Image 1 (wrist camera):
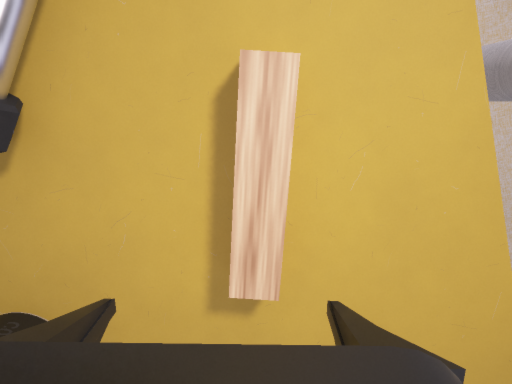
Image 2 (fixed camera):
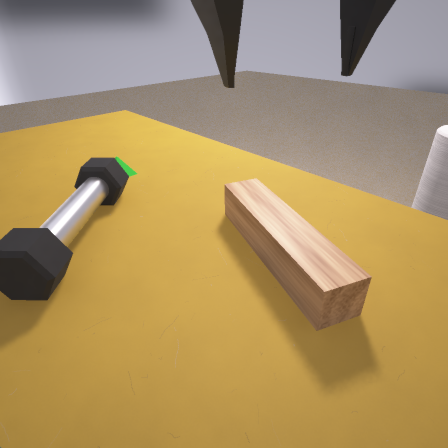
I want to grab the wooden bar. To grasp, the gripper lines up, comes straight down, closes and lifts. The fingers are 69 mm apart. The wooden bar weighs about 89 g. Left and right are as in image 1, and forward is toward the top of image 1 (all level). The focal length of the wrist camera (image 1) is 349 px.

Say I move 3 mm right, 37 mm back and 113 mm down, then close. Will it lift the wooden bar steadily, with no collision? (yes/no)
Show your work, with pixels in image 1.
Open fingertips: [194, 258] and [297, 258]
Their height above the table: 15 mm
Way in: clear.
The fingers overlap it by 16 mm from their tips.
Width at the pads: 32 mm
Once gripped, the pads press on it about 5° from head-on.
Weight: about 89 g
Center of mass: [261, 180], 53 mm horizontally from the middle of where it's gripped
The pads can hold that.
Answer: yes

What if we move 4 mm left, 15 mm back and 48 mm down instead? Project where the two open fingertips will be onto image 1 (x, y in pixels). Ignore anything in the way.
[151, 275] and [298, 276]

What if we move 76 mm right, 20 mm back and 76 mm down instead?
[313, 259] and [440, 260]

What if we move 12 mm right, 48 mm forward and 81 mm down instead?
[192, 134] and [326, 135]

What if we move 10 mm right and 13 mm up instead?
[132, 330] and [369, 333]

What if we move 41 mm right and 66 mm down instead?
[249, 232] and [385, 233]

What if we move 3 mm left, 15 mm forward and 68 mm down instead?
[161, 201] and [297, 202]
